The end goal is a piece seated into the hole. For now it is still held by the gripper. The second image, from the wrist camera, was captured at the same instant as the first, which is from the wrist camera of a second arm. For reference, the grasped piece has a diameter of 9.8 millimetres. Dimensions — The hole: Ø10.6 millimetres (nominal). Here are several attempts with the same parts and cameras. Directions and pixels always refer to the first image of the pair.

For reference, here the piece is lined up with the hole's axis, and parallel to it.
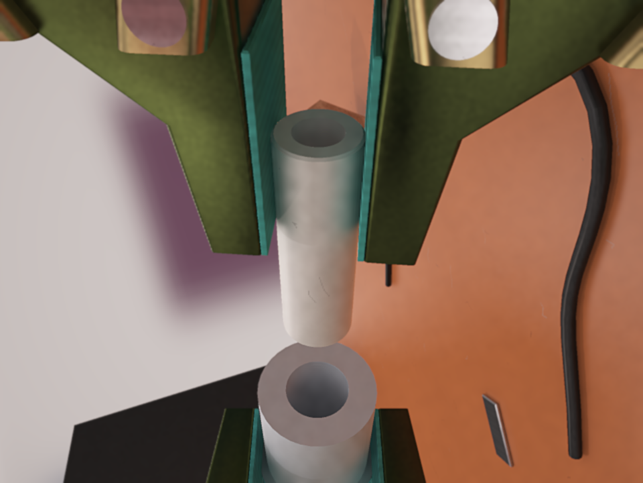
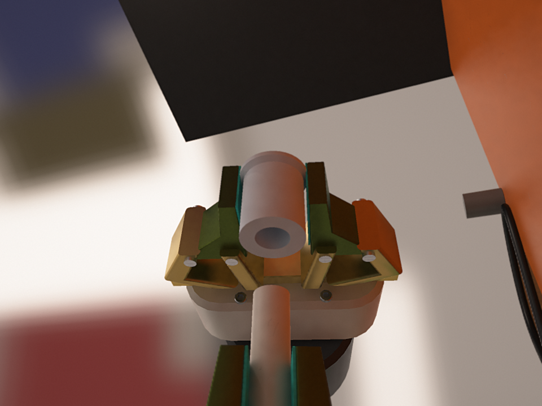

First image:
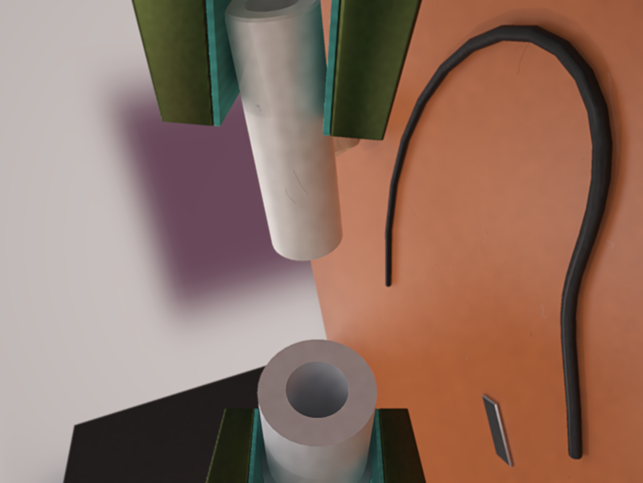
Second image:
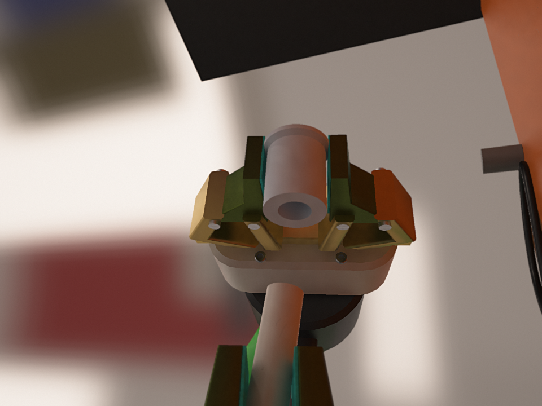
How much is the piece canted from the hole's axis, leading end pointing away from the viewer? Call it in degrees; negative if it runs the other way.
-3
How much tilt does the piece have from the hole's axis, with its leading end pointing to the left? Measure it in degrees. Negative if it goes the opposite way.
-6
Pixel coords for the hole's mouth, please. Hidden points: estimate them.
[317, 388]
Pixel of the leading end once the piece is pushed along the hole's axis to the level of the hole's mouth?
[309, 357]
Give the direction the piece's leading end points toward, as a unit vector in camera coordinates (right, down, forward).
[0.10, 0.75, 0.66]

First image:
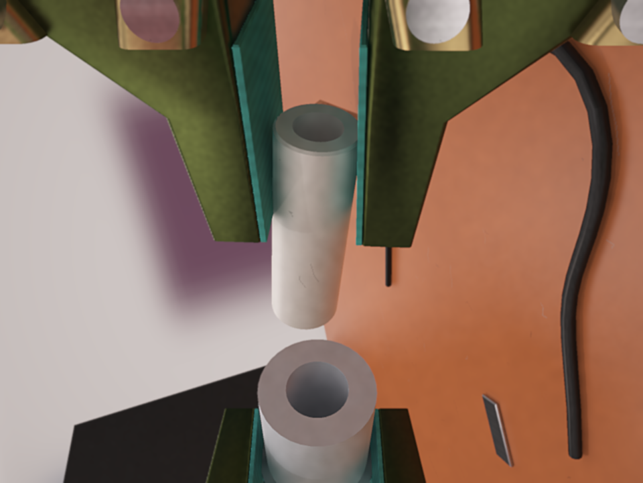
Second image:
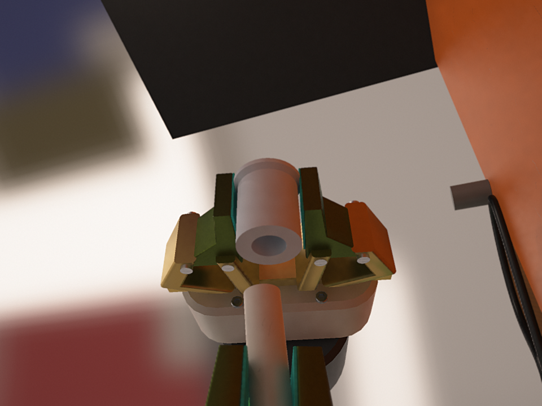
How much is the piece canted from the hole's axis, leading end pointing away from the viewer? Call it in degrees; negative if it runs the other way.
2
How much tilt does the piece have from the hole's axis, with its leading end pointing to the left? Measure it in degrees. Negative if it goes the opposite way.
4
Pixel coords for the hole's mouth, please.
[317, 388]
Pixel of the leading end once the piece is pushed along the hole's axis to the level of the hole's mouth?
[306, 368]
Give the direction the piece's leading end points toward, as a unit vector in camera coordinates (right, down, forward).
[-0.07, 0.70, 0.71]

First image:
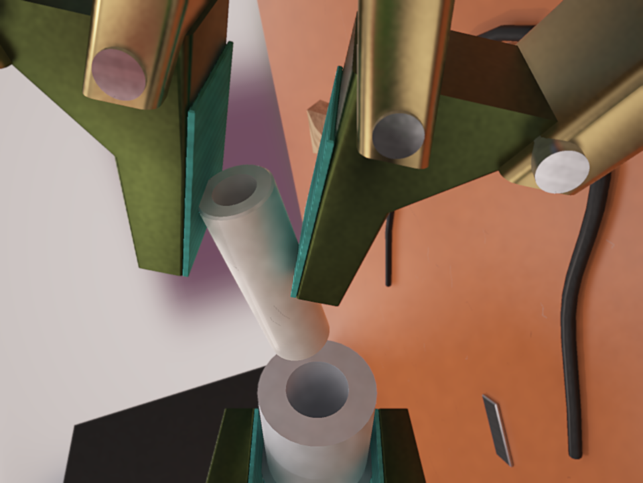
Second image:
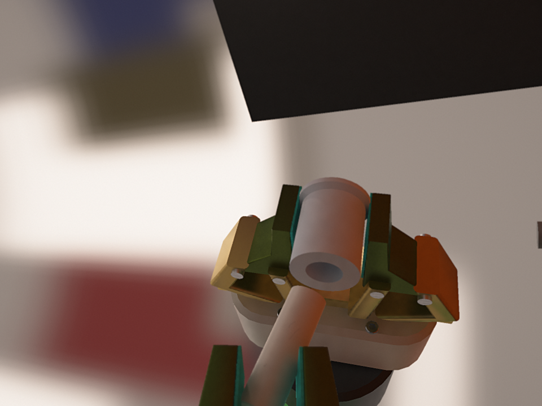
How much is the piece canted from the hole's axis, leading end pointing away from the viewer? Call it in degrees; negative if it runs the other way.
2
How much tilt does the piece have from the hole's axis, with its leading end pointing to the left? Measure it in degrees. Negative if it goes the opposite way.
-13
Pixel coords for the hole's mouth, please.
[317, 388]
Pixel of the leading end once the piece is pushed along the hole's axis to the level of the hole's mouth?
[300, 368]
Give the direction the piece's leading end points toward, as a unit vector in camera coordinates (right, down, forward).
[0.22, 0.68, 0.70]

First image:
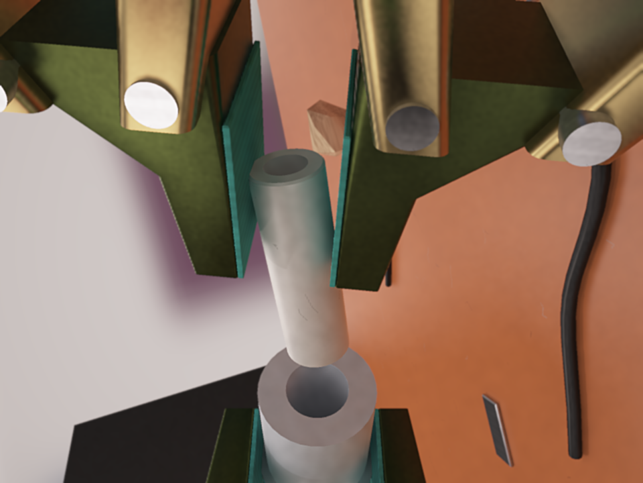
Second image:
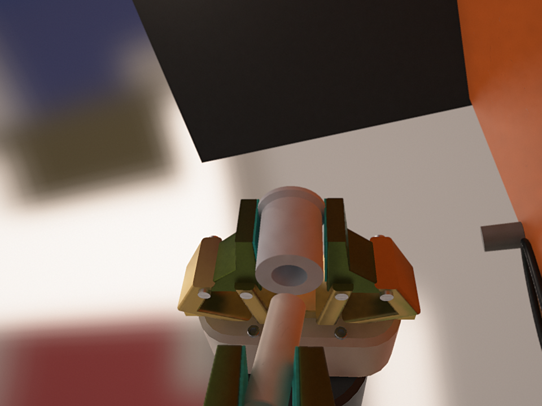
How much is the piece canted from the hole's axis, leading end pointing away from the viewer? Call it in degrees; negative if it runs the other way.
-9
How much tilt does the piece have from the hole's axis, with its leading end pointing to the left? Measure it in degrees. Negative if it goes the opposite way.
-8
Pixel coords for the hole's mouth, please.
[317, 388]
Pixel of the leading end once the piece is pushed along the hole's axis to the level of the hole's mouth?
[317, 380]
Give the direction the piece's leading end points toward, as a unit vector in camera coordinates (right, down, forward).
[0.13, 0.82, 0.56]
